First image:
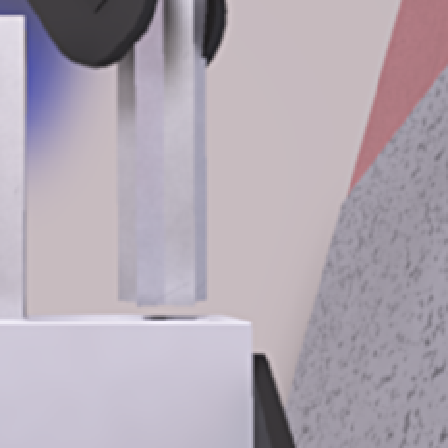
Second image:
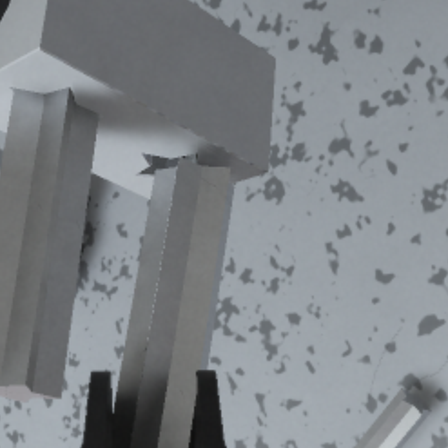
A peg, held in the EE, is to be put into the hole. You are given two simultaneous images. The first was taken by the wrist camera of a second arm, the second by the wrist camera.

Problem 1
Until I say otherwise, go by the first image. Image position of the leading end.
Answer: (163, 302)
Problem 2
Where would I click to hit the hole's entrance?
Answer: (166, 318)
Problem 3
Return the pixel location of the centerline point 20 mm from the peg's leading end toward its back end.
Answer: (162, 176)
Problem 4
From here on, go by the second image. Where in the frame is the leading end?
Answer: (197, 174)
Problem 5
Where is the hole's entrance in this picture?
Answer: (175, 170)
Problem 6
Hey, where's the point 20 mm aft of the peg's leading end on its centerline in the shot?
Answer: (179, 284)
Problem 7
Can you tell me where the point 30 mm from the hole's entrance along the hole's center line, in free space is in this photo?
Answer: (158, 332)
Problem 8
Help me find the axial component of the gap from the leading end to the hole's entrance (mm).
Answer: 2.3 mm
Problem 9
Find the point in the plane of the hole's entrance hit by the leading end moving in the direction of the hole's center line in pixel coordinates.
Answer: (198, 162)
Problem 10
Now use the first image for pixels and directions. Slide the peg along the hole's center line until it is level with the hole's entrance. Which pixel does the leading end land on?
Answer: (163, 316)
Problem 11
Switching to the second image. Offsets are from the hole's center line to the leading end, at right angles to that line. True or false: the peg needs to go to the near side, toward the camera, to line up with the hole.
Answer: False
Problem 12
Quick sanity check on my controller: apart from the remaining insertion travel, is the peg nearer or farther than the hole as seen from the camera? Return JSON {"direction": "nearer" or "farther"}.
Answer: {"direction": "nearer"}
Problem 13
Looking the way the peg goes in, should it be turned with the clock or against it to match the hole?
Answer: Against it
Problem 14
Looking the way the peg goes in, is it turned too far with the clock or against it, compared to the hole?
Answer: With it
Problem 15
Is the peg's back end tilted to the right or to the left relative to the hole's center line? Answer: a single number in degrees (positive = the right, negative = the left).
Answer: -4
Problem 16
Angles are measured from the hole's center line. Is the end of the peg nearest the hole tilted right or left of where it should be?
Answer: right
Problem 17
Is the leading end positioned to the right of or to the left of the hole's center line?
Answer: Right
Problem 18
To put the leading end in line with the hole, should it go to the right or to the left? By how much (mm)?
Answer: Left, 4.0 mm
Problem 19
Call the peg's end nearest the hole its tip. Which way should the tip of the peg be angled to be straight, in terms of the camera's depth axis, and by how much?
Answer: Away from the camera, 3°
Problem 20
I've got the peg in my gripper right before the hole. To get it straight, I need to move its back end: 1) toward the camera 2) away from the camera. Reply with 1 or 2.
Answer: 1
